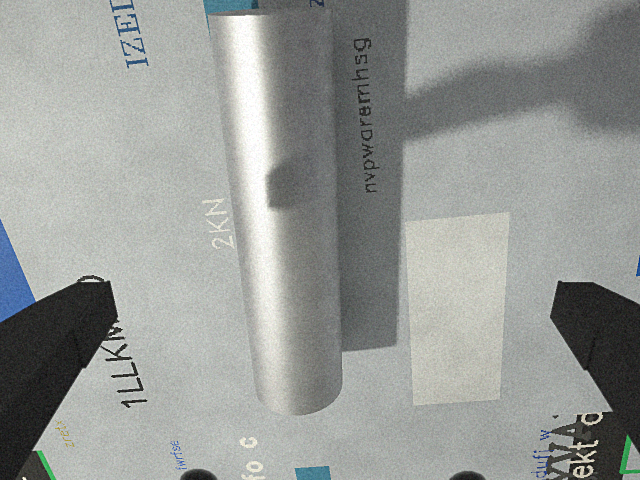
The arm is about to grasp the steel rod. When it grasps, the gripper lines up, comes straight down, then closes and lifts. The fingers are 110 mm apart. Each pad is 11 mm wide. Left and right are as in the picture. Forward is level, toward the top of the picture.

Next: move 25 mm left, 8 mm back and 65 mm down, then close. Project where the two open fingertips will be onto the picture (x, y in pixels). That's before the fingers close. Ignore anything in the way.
[116, 218] and [412, 217]

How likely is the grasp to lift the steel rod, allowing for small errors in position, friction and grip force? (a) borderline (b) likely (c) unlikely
b

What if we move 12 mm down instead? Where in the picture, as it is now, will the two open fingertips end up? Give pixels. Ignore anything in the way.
[130, 276] and [536, 276]

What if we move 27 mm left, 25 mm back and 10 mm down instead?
[51, 351] and [428, 352]

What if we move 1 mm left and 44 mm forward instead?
[73, 125] and [592, 121]
